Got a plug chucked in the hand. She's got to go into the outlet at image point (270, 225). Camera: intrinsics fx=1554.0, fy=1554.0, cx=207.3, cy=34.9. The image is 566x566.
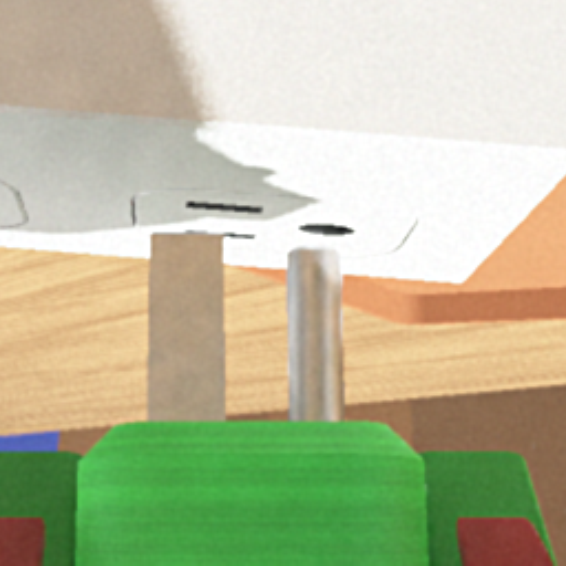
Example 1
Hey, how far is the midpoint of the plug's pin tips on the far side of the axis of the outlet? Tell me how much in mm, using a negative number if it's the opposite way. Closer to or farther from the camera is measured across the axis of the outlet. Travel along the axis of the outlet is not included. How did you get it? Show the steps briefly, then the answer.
Tip at (246, 248), outlet at (270, 225)
Gap along the axis ≈ 8.1 mm
Pushed straight in, it lands at (252, 159)
Its miss has a component of 64.0 px towards the camera
Scale that way ≈ 2.49 px/mm
Offset = 64.0 / 2.49 = 25.7 mm
Final answer: -25.7
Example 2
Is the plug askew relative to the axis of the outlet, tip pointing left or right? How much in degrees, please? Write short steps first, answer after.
Tip at (246, 248)
20 mm back along its center line: (248, 484)
If it were straight, that would be at (230, 484)
The difference has a component of 18.0 px right
At about 11.98 px/mm, that's 18.0 / 11.98 = 1.5 mm
Its rear end leans asin(1.5 / 20) = 4° that way, so its tip points left
Final answer: 4° left
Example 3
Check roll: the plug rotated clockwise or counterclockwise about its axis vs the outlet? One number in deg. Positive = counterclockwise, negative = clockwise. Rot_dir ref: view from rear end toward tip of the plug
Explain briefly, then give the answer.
Across its tip, its midline runs from (153, 248) to (339, 248)
Matched to the outlet, that would run from (153, 248) to (339, 249)
So it's rolled about 1° counterclockwise
Final answer: 1
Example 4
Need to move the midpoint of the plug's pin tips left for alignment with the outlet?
no
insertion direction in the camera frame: [0.07, -0.94, 0.34]
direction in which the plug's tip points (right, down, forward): [0.00, -0.94, 0.35]
